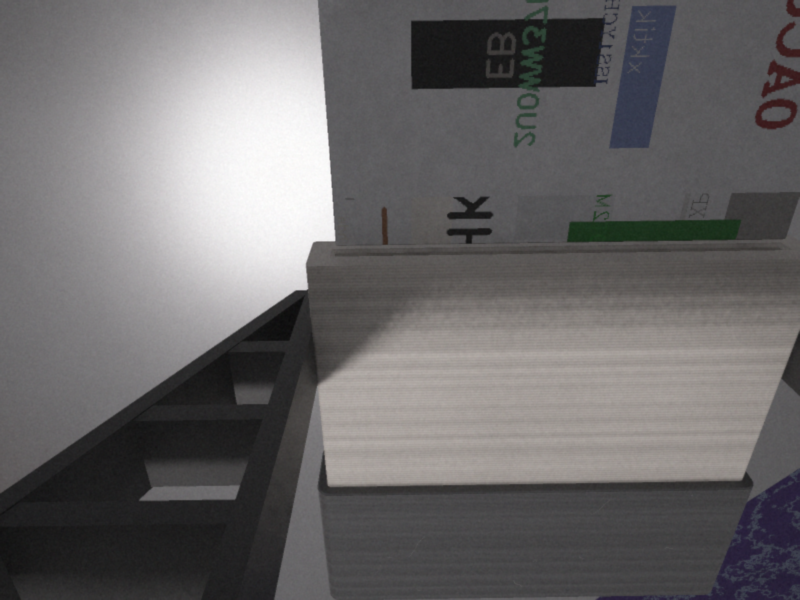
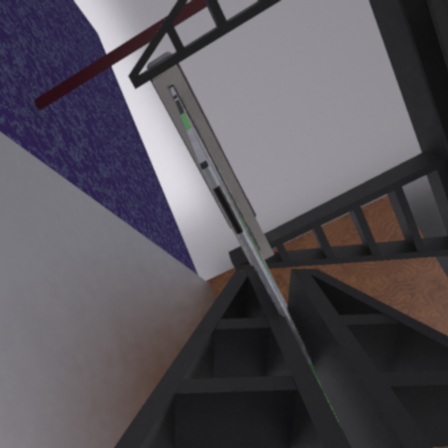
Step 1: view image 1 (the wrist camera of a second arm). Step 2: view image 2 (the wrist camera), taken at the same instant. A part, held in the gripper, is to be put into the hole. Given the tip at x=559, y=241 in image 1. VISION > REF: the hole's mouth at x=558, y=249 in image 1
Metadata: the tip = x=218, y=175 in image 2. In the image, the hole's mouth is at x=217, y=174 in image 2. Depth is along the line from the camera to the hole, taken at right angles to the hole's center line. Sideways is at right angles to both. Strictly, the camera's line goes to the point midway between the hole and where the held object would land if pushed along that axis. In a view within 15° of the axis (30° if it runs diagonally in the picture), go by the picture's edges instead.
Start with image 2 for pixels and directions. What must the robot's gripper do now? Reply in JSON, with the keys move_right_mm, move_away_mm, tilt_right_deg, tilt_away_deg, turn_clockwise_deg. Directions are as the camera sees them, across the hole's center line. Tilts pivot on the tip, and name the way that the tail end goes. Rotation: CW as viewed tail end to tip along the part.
{"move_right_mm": 0.1, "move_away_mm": 0.0, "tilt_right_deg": 0, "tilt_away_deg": 0, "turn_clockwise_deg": 0}
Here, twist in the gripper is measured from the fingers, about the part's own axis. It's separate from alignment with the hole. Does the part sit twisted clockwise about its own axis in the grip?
No
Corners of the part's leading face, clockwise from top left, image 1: x=347, y=243, x=769, y=237, x=773, y=240, x=347, y=246
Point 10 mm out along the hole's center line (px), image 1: x=569, y=167
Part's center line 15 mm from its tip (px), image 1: x=576, y=112
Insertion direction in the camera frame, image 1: [0.01, 0.88, 0.48]
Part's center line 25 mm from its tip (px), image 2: x=231, y=202
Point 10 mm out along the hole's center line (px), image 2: x=222, y=184
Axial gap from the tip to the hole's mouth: 1.0 mm
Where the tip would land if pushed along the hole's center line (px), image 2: x=217, y=175
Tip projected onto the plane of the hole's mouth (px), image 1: x=558, y=249
